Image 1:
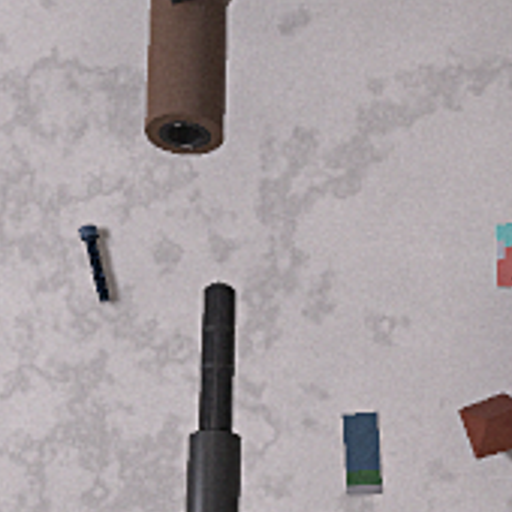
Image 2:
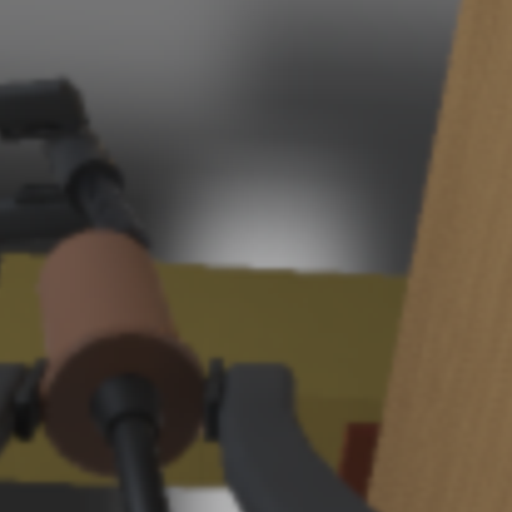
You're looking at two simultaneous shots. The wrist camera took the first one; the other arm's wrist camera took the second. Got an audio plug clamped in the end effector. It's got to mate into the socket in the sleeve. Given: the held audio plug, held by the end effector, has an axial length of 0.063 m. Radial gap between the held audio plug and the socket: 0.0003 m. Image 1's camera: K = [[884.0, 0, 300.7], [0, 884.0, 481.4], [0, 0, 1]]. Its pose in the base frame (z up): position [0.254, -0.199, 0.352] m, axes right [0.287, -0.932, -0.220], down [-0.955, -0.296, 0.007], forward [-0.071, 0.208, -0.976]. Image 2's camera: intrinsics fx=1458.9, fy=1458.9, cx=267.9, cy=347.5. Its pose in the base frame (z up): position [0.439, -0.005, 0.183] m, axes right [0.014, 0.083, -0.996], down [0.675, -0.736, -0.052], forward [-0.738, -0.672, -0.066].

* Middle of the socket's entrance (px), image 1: (184, 135)
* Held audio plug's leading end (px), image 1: (220, 287)
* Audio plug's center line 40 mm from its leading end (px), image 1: (213, 490)
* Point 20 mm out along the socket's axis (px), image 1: (181, 234)
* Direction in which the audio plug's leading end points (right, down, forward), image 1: [0.01, -0.97, 0.23]
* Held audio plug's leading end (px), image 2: (130, 249)
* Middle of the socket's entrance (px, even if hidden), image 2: (99, 287)
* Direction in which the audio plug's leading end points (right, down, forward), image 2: [0.28, 0.39, -0.88]
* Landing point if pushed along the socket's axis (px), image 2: (154, 327)
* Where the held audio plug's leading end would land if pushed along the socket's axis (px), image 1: (223, 151)

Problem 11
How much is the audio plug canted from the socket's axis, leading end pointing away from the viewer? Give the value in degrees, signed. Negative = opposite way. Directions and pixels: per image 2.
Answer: 0

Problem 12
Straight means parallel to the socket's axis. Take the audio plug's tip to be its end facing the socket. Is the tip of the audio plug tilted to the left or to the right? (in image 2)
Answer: The tip is tilted to the right.

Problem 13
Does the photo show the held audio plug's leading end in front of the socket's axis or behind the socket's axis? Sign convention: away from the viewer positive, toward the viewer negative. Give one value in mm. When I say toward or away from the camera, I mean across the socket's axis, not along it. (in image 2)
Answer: 7.2

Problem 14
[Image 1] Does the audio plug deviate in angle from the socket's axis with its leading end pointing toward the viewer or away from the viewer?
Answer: Away

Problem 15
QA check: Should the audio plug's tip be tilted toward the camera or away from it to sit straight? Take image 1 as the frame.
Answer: The tip should be tilted 5° toward the camera.

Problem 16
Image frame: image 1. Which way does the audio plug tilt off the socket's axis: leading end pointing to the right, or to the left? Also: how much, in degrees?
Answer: 0 degrees

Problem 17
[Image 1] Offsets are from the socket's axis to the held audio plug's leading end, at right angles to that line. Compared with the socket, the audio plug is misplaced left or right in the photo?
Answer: Right

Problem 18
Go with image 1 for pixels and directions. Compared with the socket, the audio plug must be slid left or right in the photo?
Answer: Left
